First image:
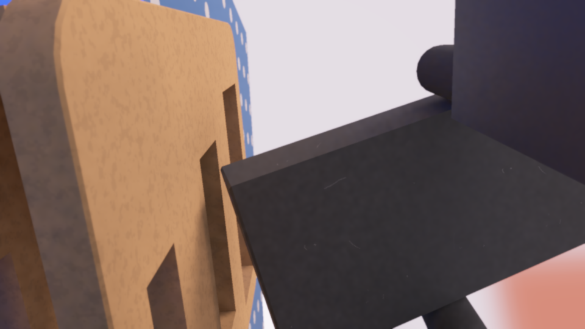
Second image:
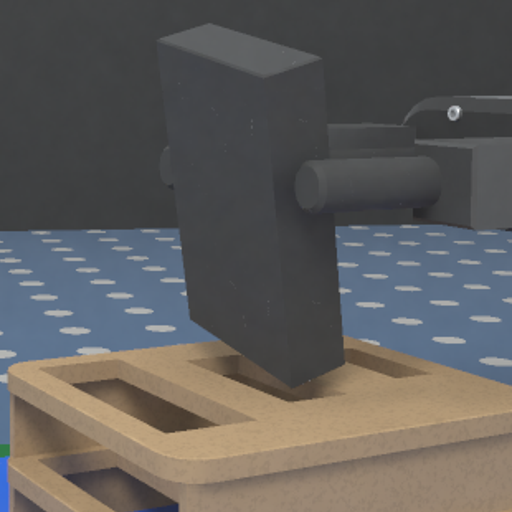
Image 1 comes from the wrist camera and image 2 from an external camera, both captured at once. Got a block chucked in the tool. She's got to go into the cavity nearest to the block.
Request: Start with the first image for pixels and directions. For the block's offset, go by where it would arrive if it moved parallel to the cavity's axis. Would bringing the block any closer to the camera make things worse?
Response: Yes
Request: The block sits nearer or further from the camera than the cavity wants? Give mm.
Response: Nearer, 1.4 mm.
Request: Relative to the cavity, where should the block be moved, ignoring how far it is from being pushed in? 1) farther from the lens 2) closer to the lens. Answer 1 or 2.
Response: 1
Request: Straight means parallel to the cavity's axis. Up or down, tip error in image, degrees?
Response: Down 18°
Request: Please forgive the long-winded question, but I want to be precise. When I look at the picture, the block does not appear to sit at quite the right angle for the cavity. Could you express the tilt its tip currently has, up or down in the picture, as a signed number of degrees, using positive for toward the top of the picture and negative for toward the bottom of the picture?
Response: -18°
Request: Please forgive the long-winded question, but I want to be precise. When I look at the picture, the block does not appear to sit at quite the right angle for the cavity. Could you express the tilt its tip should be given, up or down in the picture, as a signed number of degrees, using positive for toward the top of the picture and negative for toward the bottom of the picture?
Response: +18°
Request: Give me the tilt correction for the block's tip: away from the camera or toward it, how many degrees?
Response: Away from the camera, 9°
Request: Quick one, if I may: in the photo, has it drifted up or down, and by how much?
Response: Down, 5.8 mm
